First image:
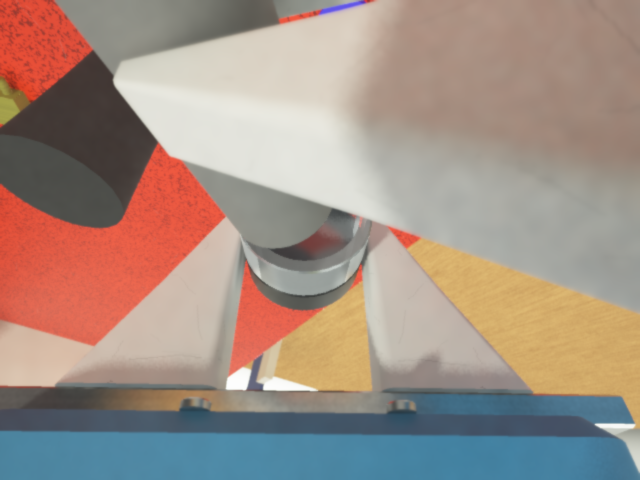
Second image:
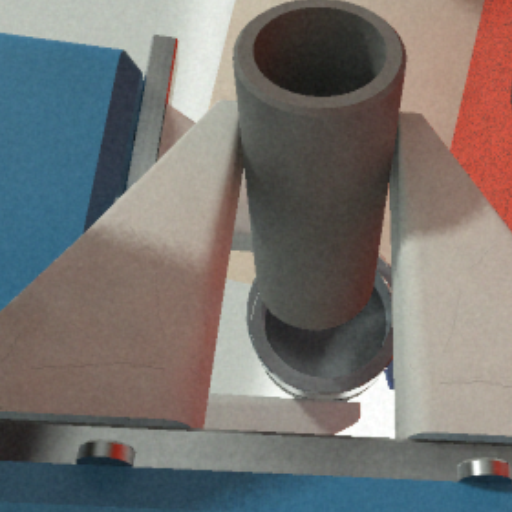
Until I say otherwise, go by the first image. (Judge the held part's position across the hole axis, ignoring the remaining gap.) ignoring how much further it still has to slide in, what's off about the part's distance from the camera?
it's too close

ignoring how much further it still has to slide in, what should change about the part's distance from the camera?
make it farther

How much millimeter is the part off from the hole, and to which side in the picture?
5 mm to the left

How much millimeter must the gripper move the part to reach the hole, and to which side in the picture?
5 mm to the right

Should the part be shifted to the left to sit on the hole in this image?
No

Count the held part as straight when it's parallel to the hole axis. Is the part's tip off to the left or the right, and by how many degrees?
The right, 16°

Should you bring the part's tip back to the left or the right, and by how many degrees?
The left, 16°

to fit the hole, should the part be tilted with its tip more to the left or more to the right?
left
